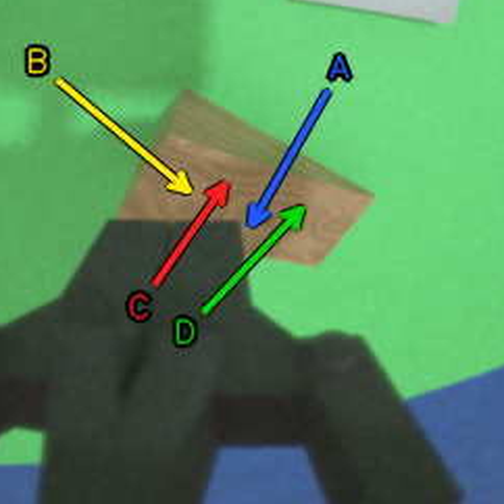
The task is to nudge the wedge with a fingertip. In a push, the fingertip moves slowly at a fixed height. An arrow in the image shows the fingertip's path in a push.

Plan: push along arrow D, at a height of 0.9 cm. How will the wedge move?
It slides, and turns counterclockwise by about 30° (seen from above).
